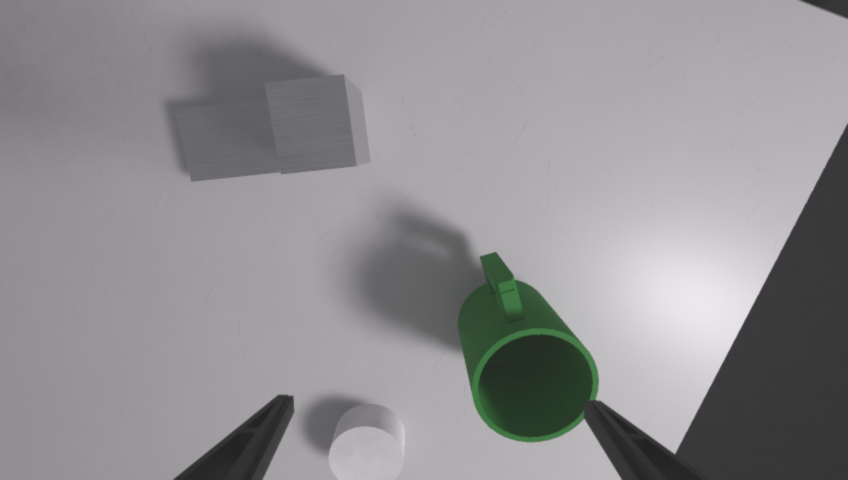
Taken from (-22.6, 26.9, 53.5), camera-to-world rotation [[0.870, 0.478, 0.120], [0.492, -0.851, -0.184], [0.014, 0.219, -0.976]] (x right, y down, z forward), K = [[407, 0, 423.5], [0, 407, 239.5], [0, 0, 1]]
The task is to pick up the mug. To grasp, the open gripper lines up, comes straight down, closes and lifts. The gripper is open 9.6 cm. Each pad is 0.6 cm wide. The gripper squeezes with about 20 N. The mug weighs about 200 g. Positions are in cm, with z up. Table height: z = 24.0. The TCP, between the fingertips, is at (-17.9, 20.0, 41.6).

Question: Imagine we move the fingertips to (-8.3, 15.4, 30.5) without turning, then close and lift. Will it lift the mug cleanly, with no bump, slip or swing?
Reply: No

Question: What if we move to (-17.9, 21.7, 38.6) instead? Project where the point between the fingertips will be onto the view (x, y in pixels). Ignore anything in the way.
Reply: (458, 324)

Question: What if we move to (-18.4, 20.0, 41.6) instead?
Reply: (426, 399)

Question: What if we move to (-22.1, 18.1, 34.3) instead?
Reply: (342, 310)

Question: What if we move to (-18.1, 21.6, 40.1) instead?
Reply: (457, 343)
